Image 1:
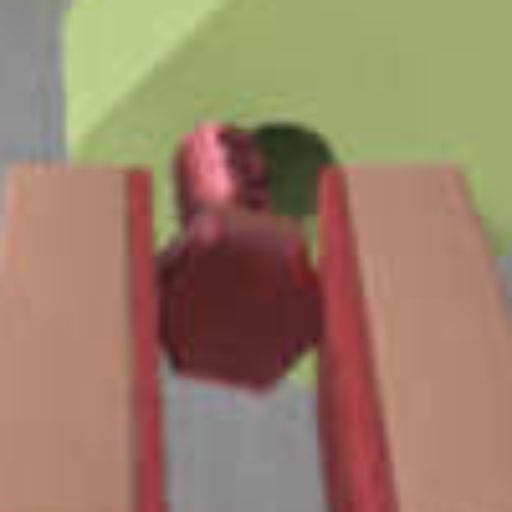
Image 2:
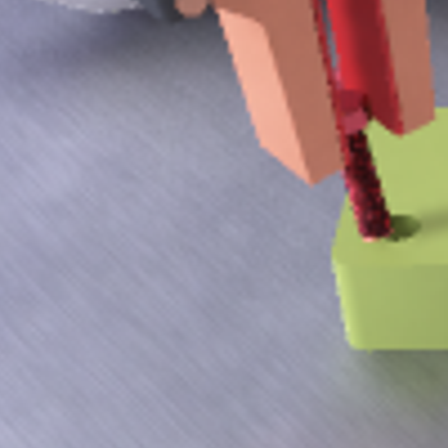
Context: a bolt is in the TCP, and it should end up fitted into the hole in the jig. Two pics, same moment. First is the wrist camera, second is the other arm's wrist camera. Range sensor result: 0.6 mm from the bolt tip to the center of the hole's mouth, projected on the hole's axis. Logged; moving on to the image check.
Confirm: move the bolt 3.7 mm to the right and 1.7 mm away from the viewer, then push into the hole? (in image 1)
No. Swing the bolt's back end 10° away from the viewer, pivoting on its leading end. Then make that move, and push it straight in.
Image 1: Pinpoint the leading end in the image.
(218,164)
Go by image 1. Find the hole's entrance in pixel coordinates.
(279,174)
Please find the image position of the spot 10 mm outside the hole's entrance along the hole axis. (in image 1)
(292,252)
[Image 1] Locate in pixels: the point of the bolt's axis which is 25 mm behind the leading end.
(237,302)
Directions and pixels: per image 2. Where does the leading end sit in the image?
(377,231)
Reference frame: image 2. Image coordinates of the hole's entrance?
(399,227)
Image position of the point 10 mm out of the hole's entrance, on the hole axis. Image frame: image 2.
(392,183)
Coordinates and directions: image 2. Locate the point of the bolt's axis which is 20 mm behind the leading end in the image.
(348,135)
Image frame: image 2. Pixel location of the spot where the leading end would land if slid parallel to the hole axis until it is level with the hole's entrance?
(377,234)
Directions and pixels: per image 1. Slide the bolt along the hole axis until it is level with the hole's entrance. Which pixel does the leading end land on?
(217,159)
